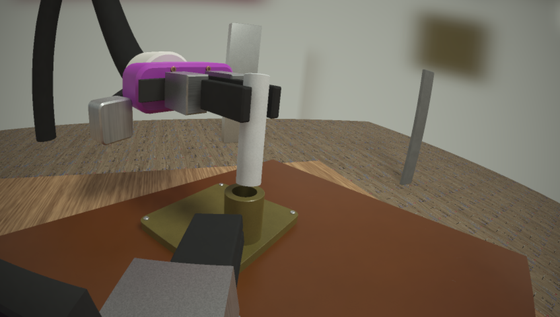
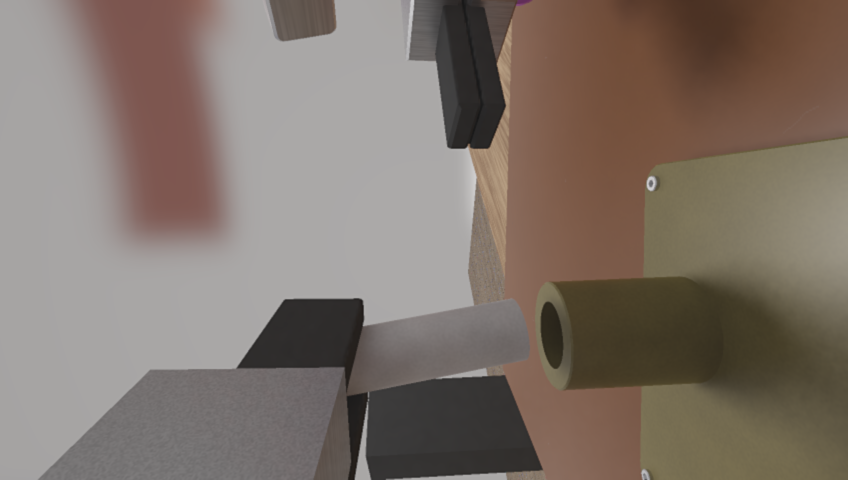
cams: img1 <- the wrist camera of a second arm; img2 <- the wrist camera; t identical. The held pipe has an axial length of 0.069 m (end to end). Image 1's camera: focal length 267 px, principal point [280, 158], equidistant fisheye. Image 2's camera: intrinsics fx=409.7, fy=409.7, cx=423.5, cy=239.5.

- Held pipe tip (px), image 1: [248, 182]
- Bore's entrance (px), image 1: [244, 191]
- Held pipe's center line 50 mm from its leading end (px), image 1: [254, 104]
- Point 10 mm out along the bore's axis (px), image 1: [245, 177]
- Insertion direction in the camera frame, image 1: [-0.10, 0.94, 0.32]
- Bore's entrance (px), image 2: [550, 334]
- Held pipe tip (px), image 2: [517, 328]
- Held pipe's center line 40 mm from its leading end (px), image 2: [368, 357]
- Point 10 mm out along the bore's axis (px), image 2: [512, 336]
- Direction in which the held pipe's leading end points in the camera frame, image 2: [0.98, -0.16, 0.10]
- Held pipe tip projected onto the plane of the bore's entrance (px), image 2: [546, 327]
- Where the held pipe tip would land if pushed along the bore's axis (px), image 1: [247, 193]
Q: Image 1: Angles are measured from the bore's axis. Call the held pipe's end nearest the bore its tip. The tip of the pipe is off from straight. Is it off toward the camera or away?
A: toward
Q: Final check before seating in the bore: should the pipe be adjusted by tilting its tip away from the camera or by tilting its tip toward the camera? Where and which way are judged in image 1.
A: It should be adjusted by tilting its tip 8° away from the camera.
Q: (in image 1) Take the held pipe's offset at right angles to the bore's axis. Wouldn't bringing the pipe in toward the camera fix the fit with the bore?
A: No
